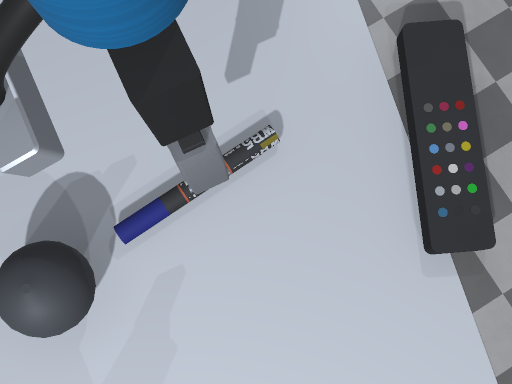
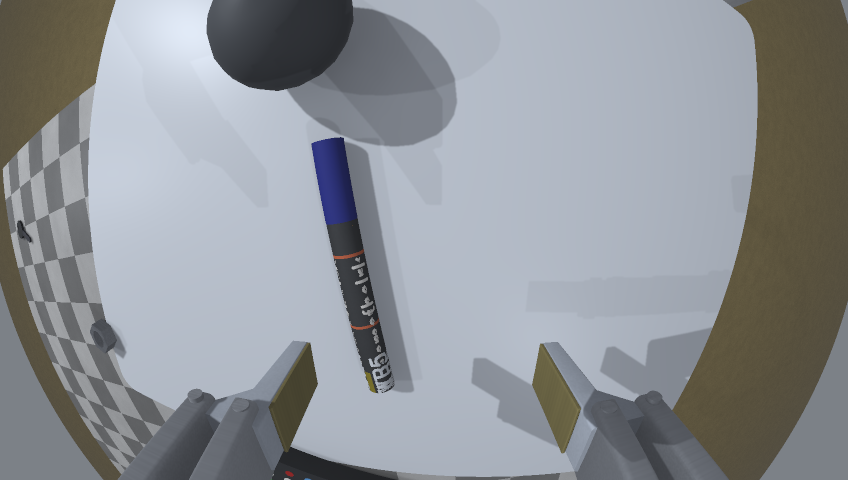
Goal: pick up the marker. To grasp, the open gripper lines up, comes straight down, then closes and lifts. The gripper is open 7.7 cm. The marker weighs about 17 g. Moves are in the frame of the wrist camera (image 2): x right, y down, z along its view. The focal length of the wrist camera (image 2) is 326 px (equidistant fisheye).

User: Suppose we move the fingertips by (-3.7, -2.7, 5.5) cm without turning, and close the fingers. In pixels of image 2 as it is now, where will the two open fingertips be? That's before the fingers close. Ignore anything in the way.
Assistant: (279, 270) and (427, 273)

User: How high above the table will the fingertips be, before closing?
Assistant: 1.3 cm

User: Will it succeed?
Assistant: No.
